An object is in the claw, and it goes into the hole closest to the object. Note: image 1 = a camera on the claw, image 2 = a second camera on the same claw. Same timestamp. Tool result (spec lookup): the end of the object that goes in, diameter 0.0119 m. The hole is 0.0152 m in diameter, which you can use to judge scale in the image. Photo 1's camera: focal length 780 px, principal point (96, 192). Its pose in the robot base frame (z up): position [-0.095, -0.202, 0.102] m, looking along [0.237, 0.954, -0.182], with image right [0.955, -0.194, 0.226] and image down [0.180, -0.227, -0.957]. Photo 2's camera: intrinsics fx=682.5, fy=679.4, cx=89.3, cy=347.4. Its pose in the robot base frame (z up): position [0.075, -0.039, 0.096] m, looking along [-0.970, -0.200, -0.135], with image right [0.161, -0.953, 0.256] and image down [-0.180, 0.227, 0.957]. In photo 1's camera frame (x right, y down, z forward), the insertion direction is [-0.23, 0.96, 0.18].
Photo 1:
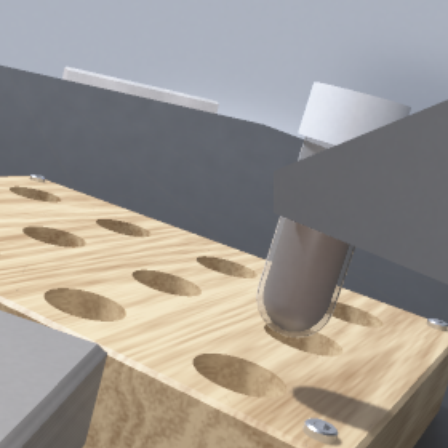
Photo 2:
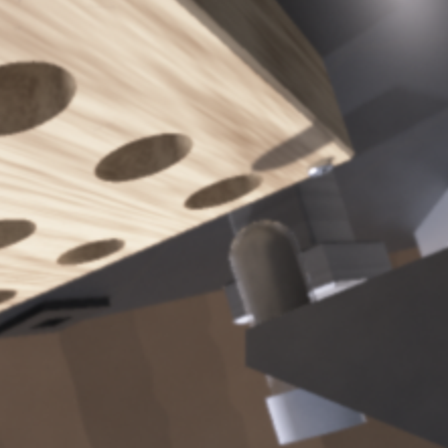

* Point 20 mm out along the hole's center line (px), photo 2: (254, 294)
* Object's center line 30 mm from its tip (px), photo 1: (344, 148)
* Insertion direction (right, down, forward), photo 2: [-0.26, -0.96, 0.14]

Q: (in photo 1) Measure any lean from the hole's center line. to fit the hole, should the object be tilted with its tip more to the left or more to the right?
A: right
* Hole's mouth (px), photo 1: (239, 374)
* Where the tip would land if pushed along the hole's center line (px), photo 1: (269, 383)

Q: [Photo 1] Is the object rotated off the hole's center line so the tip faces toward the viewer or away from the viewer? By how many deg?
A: Toward, 1.1°

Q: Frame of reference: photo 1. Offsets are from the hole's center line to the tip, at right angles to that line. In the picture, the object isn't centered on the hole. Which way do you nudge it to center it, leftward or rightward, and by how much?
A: Leftward, 4.8 mm
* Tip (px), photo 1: (284, 333)
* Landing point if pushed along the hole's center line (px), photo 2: (240, 180)
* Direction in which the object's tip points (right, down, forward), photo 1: [-0.26, 0.95, 0.17]
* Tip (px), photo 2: (254, 224)
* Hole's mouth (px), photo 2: (223, 192)

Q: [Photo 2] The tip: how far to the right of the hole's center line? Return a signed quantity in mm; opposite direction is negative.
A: 3.6

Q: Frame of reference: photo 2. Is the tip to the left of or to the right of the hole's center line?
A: Right

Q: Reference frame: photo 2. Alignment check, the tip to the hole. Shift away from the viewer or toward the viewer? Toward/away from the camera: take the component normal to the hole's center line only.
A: Away

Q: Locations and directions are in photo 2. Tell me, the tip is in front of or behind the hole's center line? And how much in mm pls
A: In front, 3.3 mm

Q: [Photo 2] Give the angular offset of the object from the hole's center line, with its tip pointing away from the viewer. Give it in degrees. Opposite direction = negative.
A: 1.9

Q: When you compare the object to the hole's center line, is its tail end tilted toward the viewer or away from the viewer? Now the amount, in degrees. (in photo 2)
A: Toward, 1.9°
